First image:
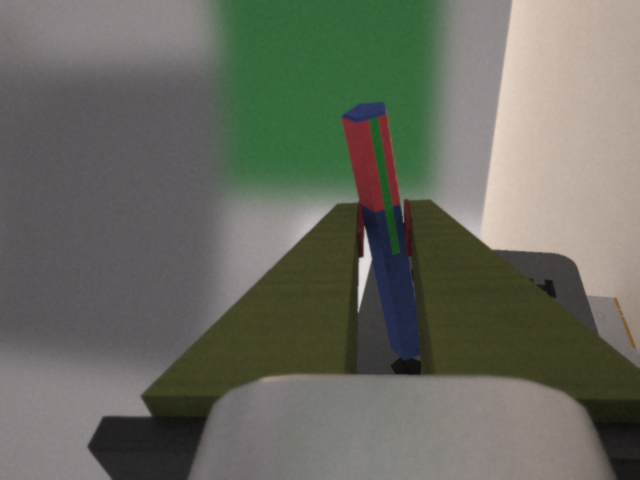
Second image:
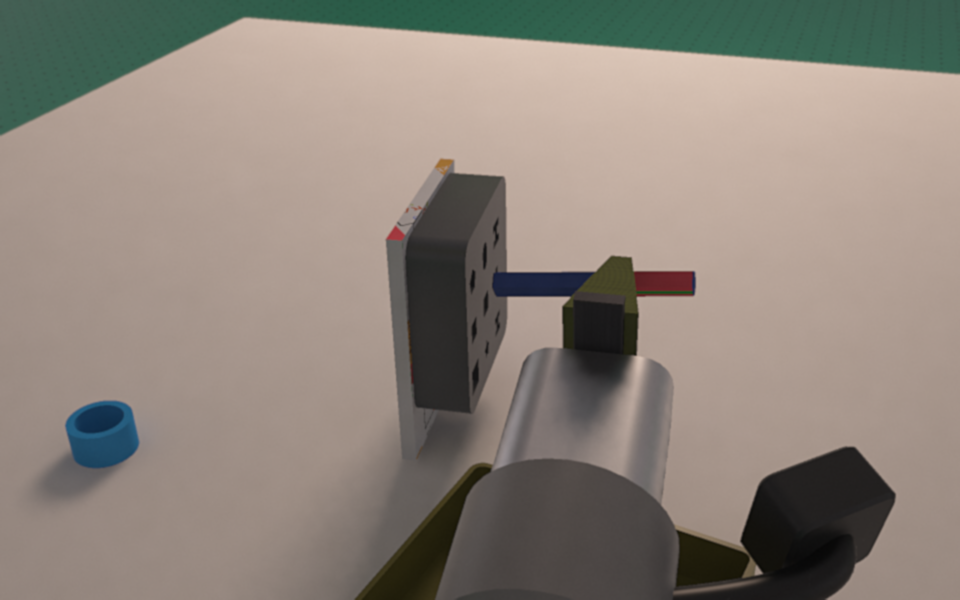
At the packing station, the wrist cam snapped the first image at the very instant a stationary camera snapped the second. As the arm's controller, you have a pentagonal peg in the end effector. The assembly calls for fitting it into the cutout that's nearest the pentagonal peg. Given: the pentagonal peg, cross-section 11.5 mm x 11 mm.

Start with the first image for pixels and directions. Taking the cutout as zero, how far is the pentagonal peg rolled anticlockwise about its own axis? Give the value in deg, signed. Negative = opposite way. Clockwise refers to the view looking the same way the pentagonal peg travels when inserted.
8.7

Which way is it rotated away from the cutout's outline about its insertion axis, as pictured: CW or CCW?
CCW

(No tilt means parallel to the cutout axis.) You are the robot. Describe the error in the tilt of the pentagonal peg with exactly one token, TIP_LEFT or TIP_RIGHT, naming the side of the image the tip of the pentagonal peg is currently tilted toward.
TIP_RIGHT

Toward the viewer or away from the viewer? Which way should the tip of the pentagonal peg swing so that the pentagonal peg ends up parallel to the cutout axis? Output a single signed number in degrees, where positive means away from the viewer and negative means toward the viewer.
-1.0

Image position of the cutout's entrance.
[406, 367]

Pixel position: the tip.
[408, 348]

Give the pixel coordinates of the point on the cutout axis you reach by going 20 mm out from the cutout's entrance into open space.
[407, 329]

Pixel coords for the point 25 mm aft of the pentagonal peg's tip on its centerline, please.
[399, 297]

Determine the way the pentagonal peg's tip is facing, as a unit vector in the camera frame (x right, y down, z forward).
[0.22, 0.79, 0.57]

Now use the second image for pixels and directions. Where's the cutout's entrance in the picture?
[472, 281]

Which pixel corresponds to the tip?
[494, 283]

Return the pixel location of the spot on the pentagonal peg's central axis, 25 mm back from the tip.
[549, 283]

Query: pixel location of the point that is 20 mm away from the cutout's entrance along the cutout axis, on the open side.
[516, 285]

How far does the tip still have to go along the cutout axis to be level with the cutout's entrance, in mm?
10.0 mm

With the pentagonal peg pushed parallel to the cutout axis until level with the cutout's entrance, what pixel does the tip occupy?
[473, 281]

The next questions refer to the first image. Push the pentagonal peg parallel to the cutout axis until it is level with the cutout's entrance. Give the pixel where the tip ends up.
[408, 366]
